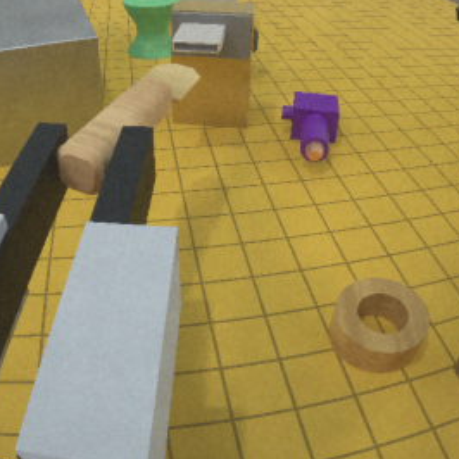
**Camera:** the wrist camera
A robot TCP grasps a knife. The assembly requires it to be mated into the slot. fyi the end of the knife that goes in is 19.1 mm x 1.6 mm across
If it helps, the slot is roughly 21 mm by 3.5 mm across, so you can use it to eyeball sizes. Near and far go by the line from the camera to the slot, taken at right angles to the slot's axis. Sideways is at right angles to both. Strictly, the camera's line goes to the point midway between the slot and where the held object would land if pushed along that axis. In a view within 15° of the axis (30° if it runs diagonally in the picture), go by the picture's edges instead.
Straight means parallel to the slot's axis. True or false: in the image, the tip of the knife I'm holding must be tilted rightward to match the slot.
False
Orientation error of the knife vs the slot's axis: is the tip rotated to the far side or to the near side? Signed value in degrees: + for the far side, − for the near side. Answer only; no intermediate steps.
1.1
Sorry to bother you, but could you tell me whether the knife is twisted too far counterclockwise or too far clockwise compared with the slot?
Clockwise
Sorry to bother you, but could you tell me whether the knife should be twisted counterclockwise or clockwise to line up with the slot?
Counterclockwise
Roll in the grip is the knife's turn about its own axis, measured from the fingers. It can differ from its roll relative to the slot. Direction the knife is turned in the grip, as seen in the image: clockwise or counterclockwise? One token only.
clockwise
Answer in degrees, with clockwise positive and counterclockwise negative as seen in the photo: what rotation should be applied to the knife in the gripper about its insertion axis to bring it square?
-10.3°
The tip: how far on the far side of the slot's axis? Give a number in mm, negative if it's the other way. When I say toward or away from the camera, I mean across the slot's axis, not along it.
-1.4
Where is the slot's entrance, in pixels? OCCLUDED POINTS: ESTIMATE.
[195, 47]
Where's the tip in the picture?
[184, 66]
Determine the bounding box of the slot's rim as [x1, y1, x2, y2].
[174, 42, 217, 51]
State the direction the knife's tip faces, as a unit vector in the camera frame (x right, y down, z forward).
[0.26, -0.38, 0.89]
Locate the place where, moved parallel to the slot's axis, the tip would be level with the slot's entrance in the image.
[194, 43]
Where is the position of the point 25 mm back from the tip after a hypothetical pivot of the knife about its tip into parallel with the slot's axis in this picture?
[173, 91]
